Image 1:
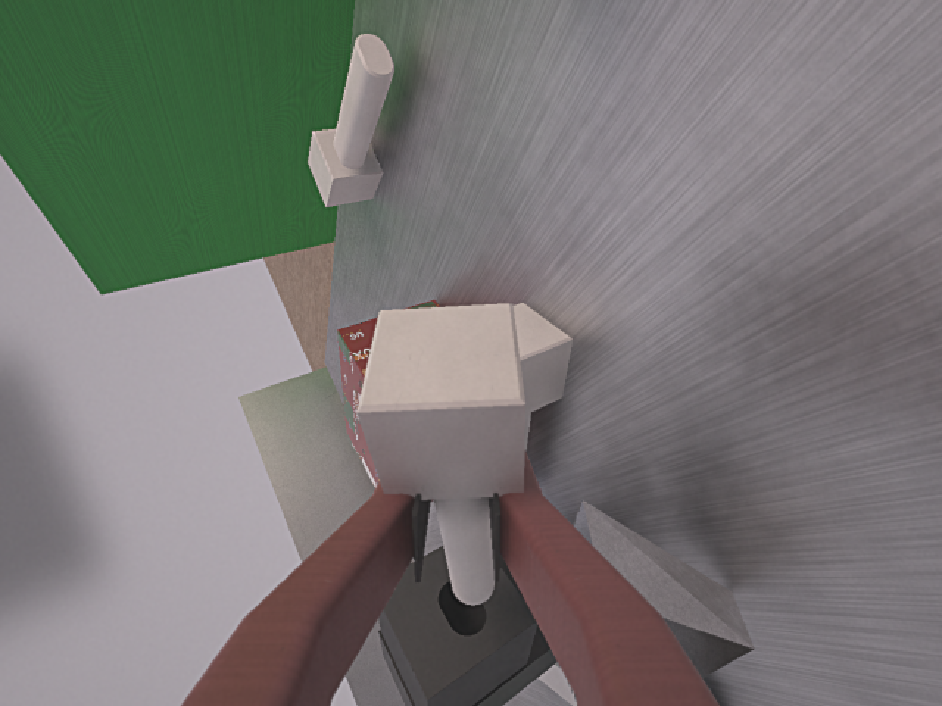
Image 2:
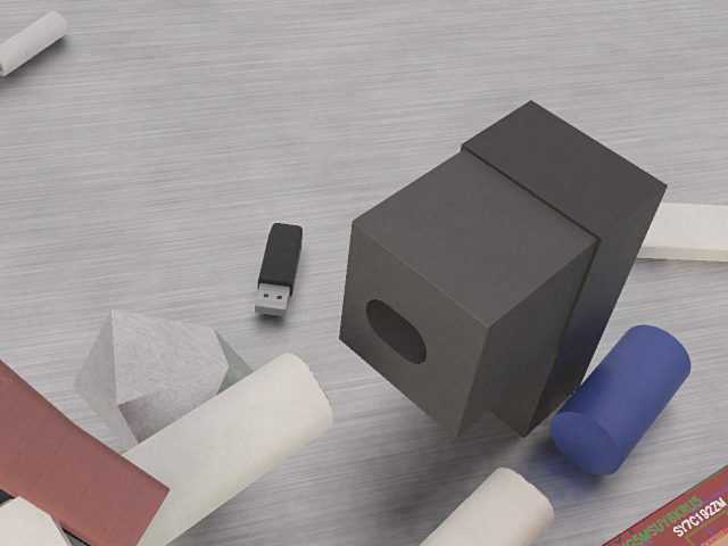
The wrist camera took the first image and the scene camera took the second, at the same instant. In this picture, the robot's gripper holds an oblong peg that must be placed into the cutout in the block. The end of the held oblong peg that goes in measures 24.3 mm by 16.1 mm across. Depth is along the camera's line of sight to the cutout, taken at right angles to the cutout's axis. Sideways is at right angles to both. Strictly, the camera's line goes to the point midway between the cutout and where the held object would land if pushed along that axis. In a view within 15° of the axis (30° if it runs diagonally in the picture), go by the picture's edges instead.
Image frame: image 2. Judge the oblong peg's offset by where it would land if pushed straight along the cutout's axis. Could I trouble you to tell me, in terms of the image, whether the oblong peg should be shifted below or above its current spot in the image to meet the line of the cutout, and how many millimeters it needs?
Below, 1.8 mm

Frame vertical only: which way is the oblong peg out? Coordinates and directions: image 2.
Toward the top

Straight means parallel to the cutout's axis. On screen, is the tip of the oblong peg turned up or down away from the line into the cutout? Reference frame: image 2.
down

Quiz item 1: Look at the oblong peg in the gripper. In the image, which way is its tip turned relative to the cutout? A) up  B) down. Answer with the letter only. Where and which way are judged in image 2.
B

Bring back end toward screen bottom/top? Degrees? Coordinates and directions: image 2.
Toward screen bottom, 2.5°

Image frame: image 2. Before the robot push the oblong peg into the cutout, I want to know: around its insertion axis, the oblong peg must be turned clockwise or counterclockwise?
Counterclockwise

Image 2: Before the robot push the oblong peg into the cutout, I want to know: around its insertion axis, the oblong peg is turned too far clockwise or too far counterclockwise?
Too far clockwise

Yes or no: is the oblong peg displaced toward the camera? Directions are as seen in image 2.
No

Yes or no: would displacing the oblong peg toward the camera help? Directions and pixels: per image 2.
Yes

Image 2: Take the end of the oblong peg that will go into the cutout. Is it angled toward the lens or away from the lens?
Away from the lens
